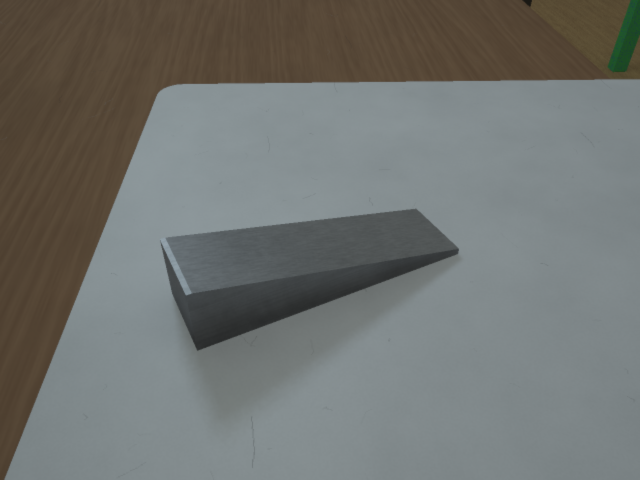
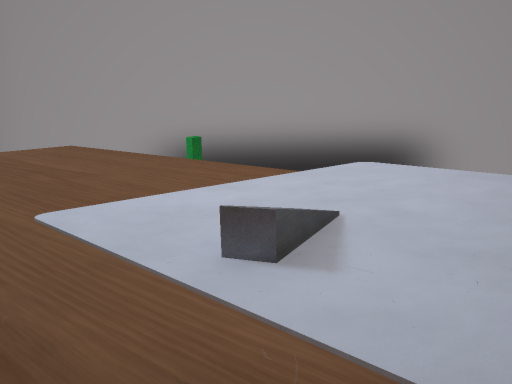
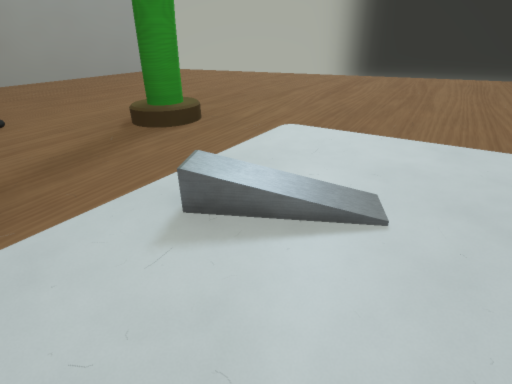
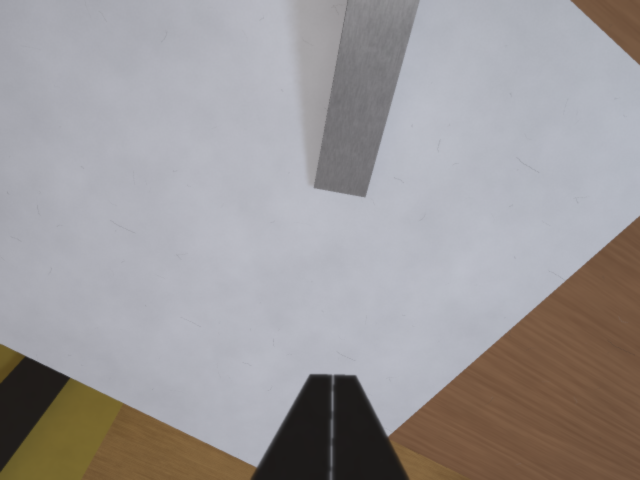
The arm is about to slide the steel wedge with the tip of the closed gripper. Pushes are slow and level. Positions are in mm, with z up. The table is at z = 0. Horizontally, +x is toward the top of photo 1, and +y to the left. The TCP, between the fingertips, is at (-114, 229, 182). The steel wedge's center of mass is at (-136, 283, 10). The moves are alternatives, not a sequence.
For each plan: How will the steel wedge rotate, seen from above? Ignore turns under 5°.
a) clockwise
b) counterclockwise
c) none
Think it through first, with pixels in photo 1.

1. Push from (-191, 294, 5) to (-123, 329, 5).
Center of mass: (285, 267)
Path: (245, 394) to (177, 254)
Looking along the push, its line passes 35 mm left of the center of mass.
Pushing on the left turns it clockwise.
Answer: a

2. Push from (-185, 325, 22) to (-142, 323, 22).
Center of mass: (285, 267)
Path: (141, 344) to (175, 252)
Looking along the push, its line passes 40 mm left of the center of mass.
Pushing on the left turns it clockwise.
Answer: a

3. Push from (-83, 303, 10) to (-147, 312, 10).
Center of mass: (285, 267)
Path: (248, 188) to (206, 286)
Looking along the push, its line passes 27 mm right of the center of mass.
Pushing on the right turns it counterclockwise.
Answer: b

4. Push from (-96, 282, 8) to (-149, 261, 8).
Center of mass: (285, 267)
Path: (291, 208) to (342, 294)
Looking along the push, its line passes 15 mm left of the center of mass.
Pushing on the left turns it clockwise.
Answer: a

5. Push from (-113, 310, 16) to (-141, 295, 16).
Center of mass: (285, 267)
Path: (223, 218) to (252, 264)
Looking along the push, its line passes 13 mm right of the center of mass.
Pushing on the right turns it counterclockwise.
Answer: b

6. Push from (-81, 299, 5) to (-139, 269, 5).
Center of mass: (285, 267)
Path: (257, 195) to (321, 281)
Looking along the push, its line passes 11 mm left of the center of mass.
Pushing on the left turns it clockwise.
Answer: a

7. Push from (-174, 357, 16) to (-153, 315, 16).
Center of mass: (285, 267)
Path: (55, 330) to (192, 285)
The line of the push goes through the center of mass.
That leaves almost no lever to turn it.
Answer: c

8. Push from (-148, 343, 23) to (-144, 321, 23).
Center of mass: (285, 267)
Path: (116, 261) to (180, 254)
The line of the push goes through the center of mass.
That leaves almost no lever to turn it.
Answer: c
